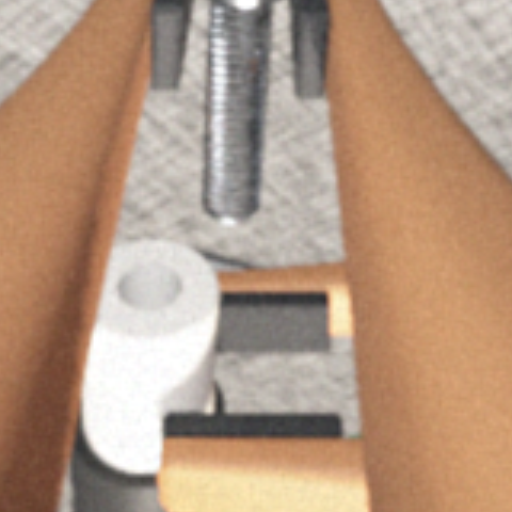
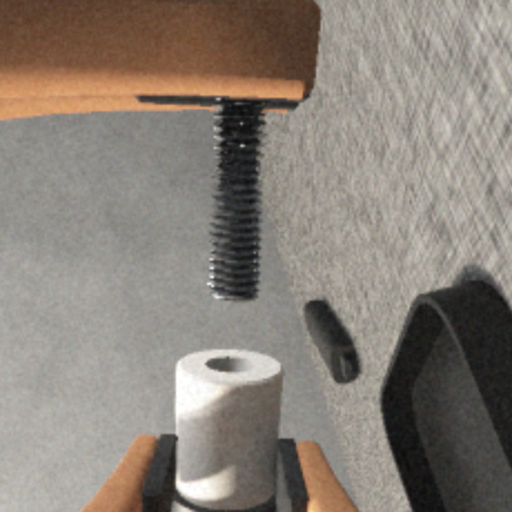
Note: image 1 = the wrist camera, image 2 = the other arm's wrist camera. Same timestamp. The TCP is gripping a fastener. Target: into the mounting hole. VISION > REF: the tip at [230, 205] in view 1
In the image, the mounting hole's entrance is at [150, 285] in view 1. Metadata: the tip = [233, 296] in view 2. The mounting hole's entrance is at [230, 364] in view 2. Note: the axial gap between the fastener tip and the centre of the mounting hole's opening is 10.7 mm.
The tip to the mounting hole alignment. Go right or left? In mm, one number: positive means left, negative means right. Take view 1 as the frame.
7.9

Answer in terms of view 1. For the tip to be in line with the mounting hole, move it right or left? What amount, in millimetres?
left, 7.9 mm

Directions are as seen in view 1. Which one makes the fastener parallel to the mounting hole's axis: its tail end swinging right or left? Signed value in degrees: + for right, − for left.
0
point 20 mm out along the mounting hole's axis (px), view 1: [152, 122]
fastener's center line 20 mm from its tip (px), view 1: [240, 26]
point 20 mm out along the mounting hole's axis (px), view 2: [236, 206]
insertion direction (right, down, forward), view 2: [-0.03, 0.92, 0.38]
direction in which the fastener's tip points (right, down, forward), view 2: [-0.03, 0.92, 0.38]
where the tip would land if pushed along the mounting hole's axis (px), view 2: [229, 384]
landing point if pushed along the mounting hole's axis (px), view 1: [226, 289]
